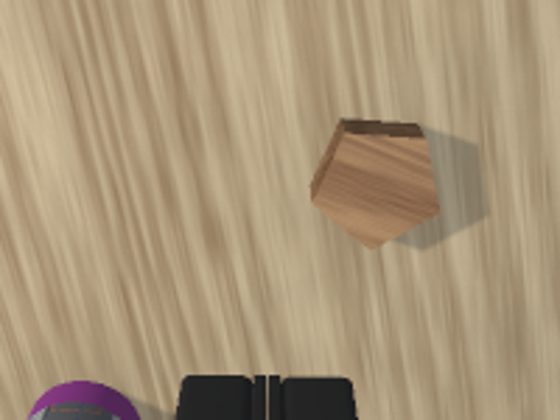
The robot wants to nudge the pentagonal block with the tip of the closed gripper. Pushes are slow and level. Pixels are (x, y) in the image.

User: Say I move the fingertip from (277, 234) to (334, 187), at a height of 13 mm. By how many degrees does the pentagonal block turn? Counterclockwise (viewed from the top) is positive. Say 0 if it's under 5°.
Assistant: -25

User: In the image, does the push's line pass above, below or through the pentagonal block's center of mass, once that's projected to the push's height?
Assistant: Above it

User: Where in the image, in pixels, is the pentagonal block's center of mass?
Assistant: (375, 179)

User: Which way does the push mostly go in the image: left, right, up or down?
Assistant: right
